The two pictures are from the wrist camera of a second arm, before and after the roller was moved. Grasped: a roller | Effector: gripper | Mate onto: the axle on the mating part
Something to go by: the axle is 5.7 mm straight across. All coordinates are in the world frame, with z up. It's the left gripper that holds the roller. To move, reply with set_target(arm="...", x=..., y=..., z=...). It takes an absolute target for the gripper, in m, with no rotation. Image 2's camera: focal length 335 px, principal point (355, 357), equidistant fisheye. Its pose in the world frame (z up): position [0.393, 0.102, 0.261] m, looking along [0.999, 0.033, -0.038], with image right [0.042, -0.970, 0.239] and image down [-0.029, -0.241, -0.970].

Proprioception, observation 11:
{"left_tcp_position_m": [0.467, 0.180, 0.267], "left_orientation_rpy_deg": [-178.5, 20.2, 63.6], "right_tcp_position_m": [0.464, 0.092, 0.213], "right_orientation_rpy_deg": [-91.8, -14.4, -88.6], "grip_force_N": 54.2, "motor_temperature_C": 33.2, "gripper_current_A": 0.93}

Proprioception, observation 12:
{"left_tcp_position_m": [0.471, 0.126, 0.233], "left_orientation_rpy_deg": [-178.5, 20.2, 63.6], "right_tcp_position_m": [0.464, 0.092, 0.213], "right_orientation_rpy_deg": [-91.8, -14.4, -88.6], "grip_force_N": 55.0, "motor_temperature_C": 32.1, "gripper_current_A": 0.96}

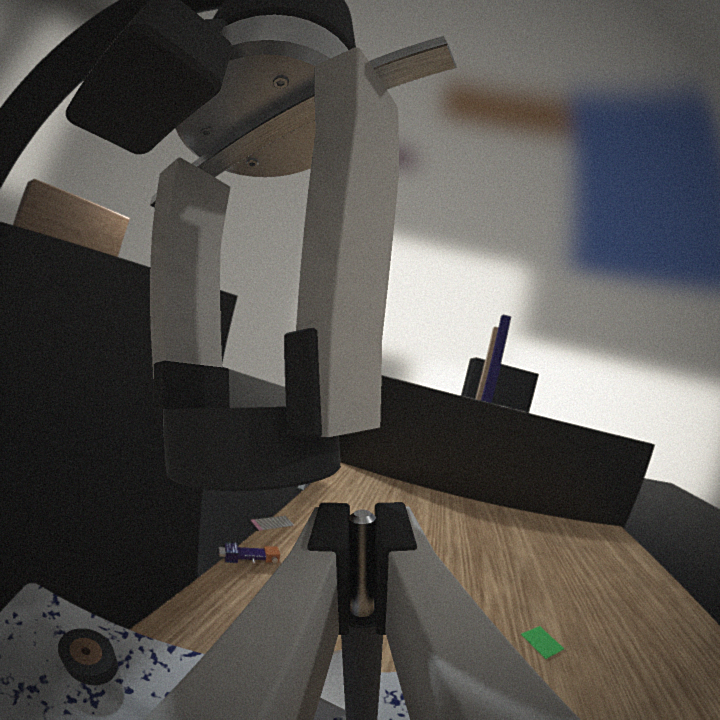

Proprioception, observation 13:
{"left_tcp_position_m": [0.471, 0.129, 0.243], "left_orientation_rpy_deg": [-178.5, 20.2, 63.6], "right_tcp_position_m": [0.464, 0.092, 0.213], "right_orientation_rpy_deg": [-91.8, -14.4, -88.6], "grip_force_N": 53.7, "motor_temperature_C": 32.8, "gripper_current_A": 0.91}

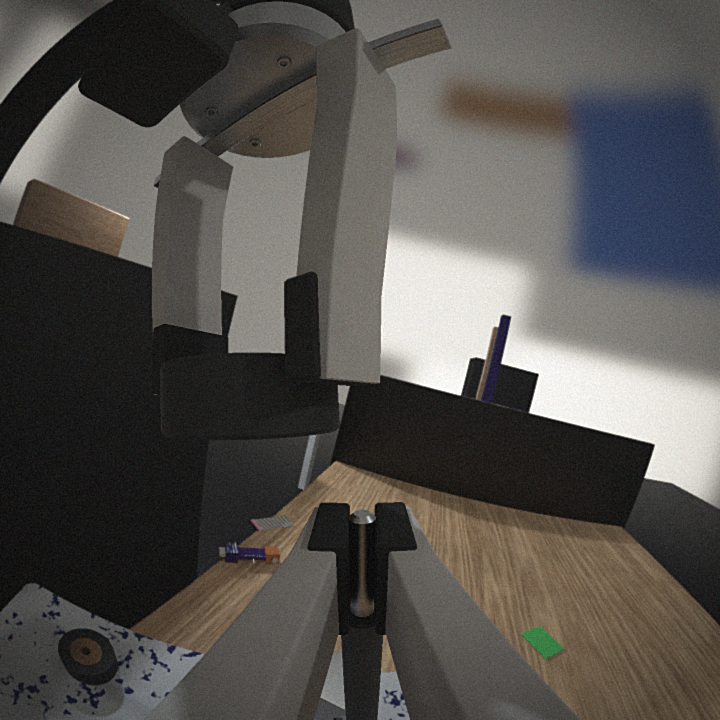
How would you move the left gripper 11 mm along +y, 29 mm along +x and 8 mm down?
set_target(arm="left", x=0.500, y=0.140, z=0.235)

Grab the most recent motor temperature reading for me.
32.8 C
